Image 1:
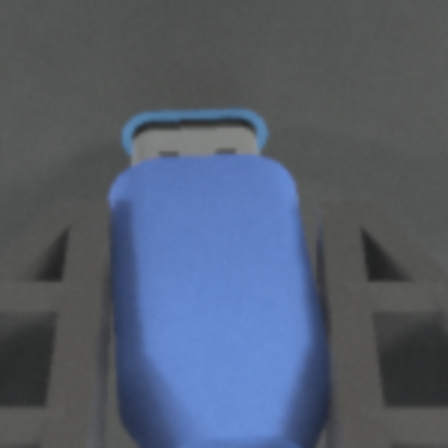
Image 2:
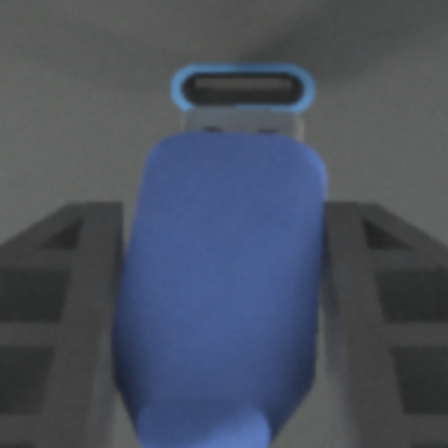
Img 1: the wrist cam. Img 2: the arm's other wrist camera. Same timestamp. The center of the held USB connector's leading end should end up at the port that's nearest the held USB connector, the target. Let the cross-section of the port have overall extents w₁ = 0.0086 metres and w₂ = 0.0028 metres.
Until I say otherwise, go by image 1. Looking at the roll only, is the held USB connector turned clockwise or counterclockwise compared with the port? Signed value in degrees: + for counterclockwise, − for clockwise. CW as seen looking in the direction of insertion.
-1.1
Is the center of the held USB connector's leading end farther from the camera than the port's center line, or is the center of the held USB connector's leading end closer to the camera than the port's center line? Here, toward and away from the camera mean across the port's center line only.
closer
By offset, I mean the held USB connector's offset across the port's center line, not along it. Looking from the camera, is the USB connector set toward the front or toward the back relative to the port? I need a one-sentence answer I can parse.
It is set toward the front.
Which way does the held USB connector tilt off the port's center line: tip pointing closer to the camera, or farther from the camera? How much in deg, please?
0.0°
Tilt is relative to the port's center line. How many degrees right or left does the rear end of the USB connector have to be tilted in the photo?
2.3° left.
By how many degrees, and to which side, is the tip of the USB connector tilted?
2.3° to the left
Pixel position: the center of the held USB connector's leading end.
[194, 142]
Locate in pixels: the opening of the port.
[194, 135]
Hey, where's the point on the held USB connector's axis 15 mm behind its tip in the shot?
[211, 280]
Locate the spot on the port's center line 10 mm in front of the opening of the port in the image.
[199, 221]
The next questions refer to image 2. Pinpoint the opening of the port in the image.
[242, 89]
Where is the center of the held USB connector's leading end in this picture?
[242, 121]
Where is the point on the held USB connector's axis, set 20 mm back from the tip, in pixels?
[219, 304]
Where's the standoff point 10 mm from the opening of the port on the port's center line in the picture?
[238, 171]
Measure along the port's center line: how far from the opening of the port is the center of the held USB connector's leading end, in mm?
2 mm
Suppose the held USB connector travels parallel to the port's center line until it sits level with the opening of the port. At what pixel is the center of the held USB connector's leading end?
[243, 102]
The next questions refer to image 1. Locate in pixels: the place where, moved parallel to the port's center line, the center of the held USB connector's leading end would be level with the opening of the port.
[193, 123]
